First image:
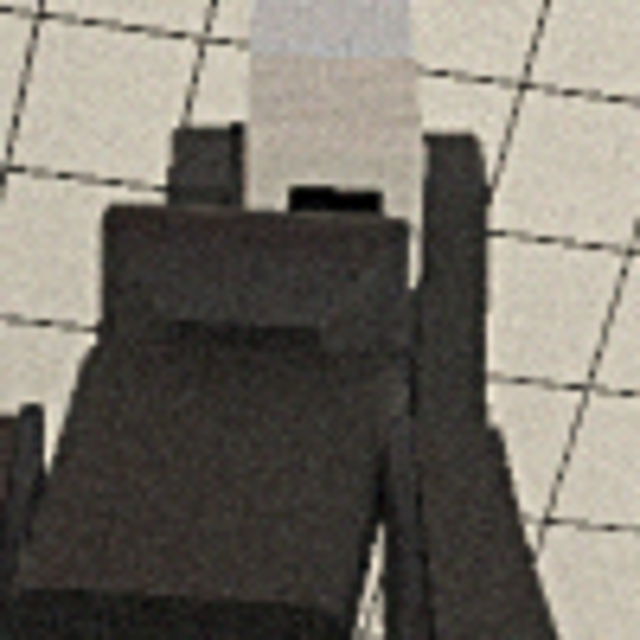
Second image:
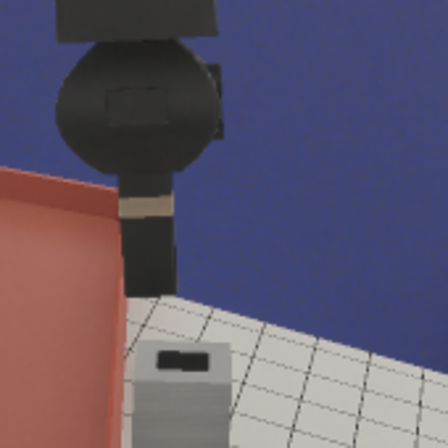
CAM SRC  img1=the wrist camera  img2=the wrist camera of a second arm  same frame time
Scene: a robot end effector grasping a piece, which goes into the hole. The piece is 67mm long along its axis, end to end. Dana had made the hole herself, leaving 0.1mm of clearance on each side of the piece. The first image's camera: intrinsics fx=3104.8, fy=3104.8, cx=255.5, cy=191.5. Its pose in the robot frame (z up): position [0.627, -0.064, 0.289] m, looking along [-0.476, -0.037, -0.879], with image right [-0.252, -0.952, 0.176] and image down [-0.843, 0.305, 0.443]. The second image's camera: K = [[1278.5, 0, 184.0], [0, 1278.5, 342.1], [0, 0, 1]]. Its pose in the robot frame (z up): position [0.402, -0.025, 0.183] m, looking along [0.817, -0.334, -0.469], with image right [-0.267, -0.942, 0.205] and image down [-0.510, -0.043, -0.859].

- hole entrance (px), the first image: [334, 219]
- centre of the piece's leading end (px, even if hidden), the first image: [275, 266]
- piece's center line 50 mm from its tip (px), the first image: [207, 523]
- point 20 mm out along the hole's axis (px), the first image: [340, 368]
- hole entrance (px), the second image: [183, 360]
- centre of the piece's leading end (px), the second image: [151, 293]
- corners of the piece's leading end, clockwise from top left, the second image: [126, 290], [178, 287], [177, 296], [124, 298]
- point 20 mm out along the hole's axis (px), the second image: [187, 205]
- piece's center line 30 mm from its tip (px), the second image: [136, 29]
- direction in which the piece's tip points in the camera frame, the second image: [0.05, 0.96, 0.26]
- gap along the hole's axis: 8.5 mm
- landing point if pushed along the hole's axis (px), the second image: [150, 356]
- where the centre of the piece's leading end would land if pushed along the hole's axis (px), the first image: [275, 206]

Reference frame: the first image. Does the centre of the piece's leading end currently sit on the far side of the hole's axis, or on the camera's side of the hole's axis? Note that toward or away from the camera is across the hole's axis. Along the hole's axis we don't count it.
camera's side

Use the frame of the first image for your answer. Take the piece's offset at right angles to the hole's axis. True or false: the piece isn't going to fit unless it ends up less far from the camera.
False

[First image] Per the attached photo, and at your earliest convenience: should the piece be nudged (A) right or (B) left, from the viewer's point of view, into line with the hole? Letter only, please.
A

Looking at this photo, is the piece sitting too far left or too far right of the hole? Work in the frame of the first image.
It's sitting too far left.

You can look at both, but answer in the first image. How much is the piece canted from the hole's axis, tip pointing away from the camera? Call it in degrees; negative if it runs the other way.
13

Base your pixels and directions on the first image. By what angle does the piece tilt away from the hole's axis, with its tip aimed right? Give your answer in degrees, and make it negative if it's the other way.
4

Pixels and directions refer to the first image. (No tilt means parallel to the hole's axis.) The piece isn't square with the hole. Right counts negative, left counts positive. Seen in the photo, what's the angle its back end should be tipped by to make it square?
-4°

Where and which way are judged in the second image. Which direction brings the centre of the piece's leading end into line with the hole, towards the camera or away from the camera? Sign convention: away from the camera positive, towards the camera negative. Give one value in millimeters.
-0.9

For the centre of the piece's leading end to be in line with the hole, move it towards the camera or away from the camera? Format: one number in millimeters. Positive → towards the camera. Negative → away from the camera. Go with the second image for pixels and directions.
0.9
